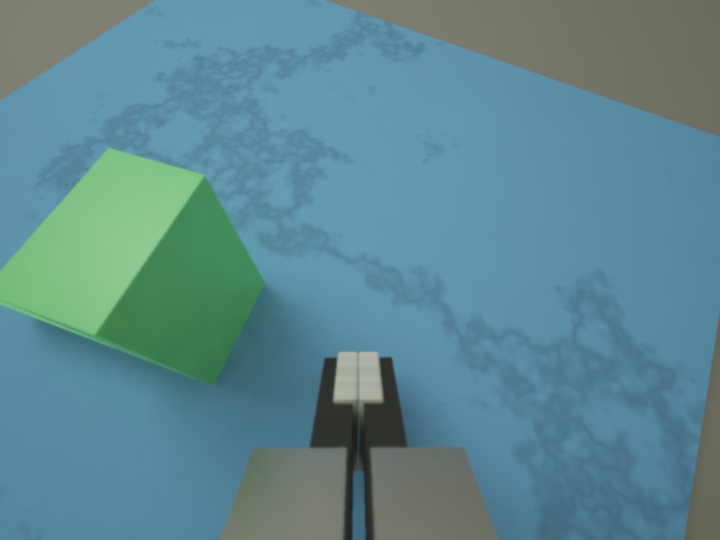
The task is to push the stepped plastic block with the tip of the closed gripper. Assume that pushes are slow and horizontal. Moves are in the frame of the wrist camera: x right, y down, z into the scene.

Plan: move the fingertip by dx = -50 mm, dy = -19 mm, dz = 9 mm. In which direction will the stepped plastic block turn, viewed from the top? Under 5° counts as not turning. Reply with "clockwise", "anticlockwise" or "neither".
neither

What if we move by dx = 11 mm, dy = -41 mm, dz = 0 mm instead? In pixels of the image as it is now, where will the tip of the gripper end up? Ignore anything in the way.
[395, 251]

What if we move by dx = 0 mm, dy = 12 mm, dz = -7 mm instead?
[358, 433]

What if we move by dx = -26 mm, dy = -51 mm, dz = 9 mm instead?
[278, 221]

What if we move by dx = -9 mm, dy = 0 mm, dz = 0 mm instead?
[327, 384]

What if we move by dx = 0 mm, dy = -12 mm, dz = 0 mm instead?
[358, 346]
